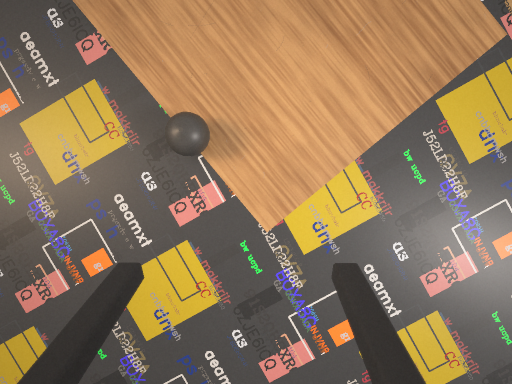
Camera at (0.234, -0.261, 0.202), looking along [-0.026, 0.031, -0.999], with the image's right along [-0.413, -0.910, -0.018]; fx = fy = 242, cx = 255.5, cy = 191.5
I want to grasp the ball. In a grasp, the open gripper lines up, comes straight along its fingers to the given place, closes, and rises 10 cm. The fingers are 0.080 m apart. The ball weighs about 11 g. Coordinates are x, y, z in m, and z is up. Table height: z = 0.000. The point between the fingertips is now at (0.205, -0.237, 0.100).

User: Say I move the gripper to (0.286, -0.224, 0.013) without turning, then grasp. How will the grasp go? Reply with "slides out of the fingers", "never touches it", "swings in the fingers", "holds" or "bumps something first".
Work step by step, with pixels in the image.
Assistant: Open fingertips: (139, 143) and (240, 142)
Their height above the table: 0.013 m
Way in: clear.
The fingers overlap it by 0.018 m from their tips.
Width at the pads: 0.032 m
Once gripped, the pads press on it about 15° from head-on.
Weight: about 11 g
Center of mass: (187, 134)
The pads can hold that.
Answer: holds

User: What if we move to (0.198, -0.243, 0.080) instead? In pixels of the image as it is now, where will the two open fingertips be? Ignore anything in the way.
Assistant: (180, 261) and (336, 261)

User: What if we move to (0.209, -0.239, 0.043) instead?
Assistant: (186, 231) and (306, 231)
